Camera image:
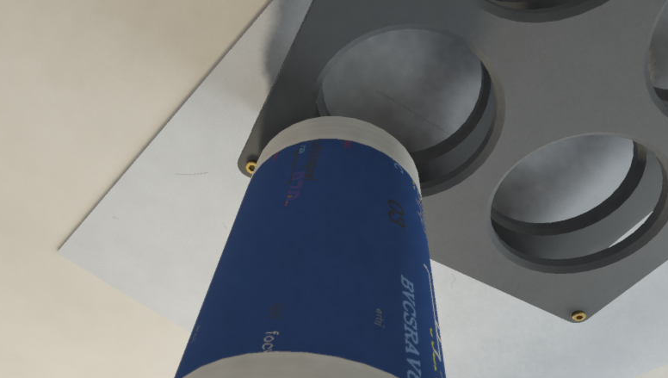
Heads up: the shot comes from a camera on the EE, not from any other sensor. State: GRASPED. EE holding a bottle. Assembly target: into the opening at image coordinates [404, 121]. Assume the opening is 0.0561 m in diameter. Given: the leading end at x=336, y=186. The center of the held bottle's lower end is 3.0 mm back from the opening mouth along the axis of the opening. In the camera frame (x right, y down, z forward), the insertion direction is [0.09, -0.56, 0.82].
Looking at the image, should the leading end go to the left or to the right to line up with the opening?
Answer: Right
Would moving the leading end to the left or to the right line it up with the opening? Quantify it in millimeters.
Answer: Right, 21.5 mm
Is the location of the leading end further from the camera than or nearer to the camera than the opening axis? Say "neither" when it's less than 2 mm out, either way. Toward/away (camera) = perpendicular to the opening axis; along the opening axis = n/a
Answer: Further
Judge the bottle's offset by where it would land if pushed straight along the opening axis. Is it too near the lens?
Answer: No
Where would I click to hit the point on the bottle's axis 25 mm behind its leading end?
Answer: x=330, y=236
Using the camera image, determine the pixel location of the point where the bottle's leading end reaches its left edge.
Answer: x=261, y=185
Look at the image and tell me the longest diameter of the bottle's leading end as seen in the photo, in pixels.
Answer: 152 px
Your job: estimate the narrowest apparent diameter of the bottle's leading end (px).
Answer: 123 px
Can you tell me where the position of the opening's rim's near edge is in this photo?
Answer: x=410, y=31
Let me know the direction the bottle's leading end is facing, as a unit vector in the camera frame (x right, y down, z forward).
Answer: [0.09, -0.56, 0.82]
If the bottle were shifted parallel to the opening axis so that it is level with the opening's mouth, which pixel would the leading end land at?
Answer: x=336, y=181
